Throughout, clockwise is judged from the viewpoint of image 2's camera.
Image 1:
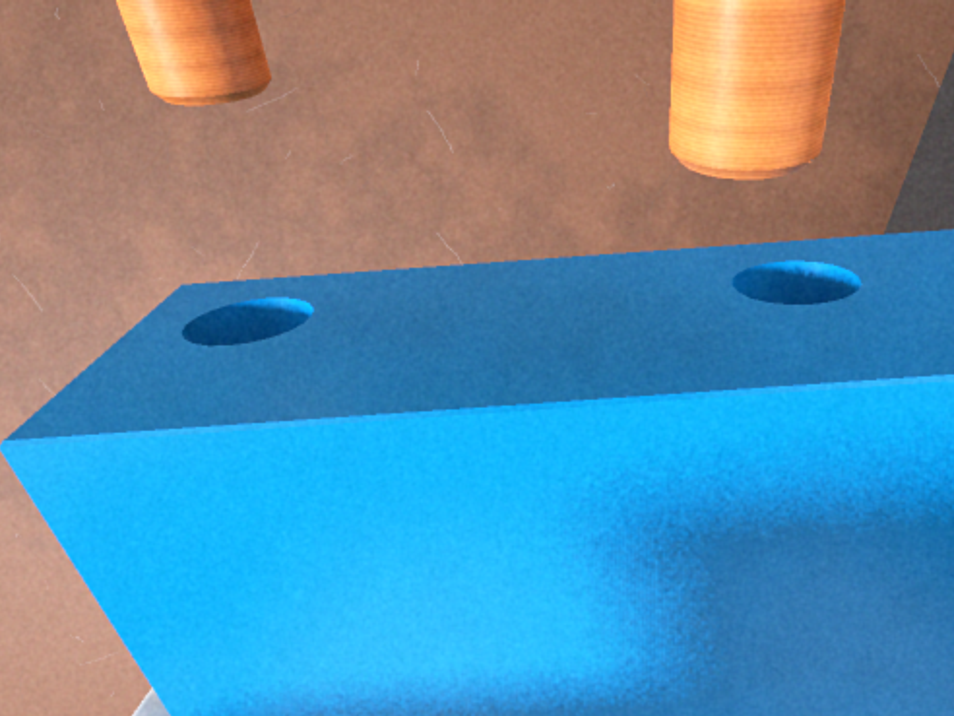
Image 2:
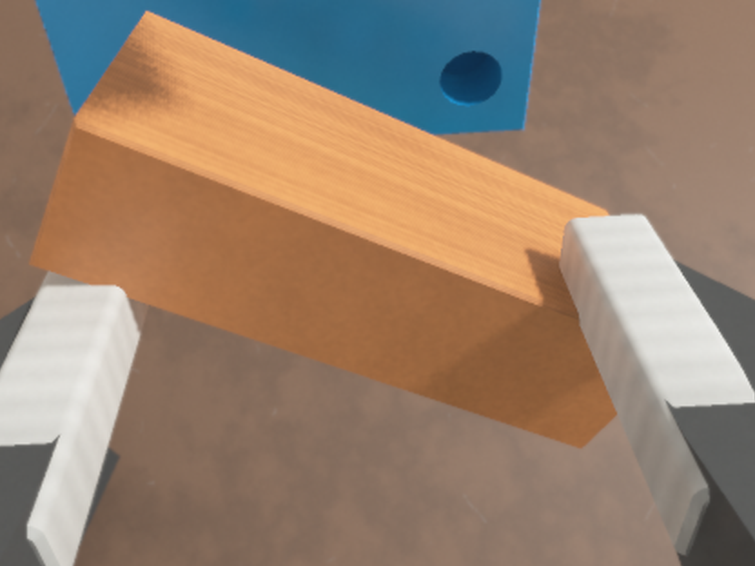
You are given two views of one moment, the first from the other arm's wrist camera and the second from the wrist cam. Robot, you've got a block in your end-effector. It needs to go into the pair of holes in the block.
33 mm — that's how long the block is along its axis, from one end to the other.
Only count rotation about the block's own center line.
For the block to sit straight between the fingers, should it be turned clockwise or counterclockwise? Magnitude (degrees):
Counterclockwise, 29°
